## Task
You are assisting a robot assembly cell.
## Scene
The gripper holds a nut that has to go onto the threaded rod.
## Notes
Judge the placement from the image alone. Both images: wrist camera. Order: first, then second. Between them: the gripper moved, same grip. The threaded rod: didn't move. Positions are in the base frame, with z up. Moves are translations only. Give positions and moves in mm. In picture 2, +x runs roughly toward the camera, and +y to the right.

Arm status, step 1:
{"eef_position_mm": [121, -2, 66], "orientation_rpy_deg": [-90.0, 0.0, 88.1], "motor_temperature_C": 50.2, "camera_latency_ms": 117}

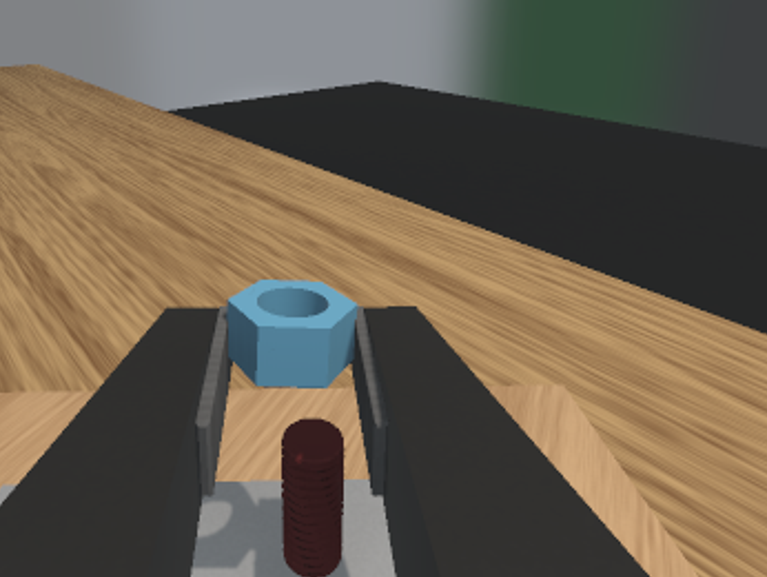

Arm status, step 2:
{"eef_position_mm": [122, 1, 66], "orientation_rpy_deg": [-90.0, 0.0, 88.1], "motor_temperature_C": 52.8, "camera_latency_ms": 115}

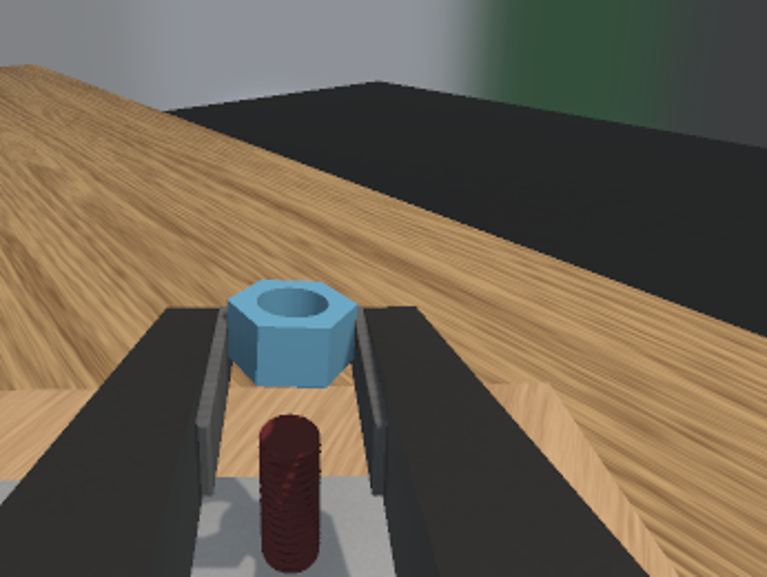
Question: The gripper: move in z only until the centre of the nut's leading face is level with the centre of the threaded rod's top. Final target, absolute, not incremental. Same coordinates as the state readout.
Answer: [122, 1, 49]
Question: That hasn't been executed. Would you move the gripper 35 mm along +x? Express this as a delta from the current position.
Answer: [35, 0, 0]
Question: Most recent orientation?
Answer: [-90.0, 0.0, 88.1]
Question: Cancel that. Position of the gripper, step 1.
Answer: [121, -2, 66]
